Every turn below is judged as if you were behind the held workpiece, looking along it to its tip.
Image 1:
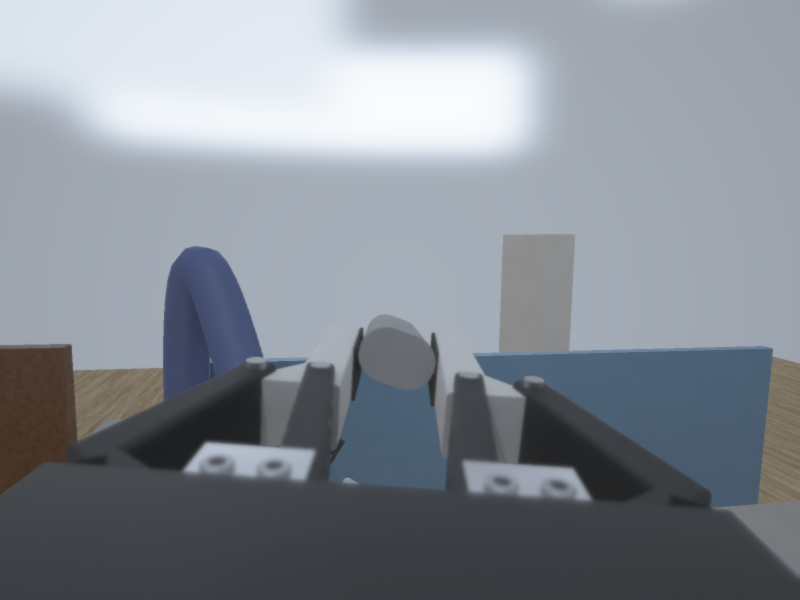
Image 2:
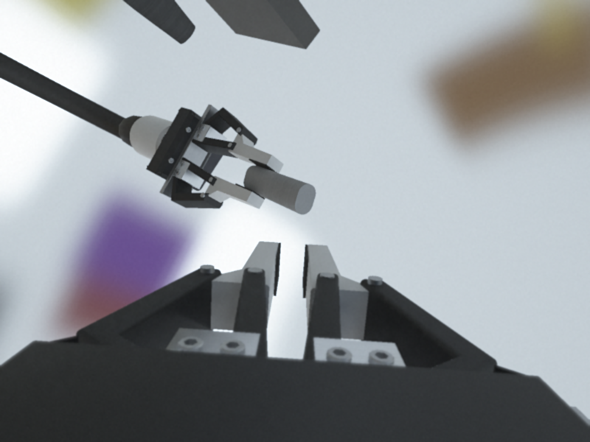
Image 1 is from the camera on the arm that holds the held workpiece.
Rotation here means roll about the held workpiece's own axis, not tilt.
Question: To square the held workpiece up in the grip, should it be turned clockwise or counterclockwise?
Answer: counterclockwise

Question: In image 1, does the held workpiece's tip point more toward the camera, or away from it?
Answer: away
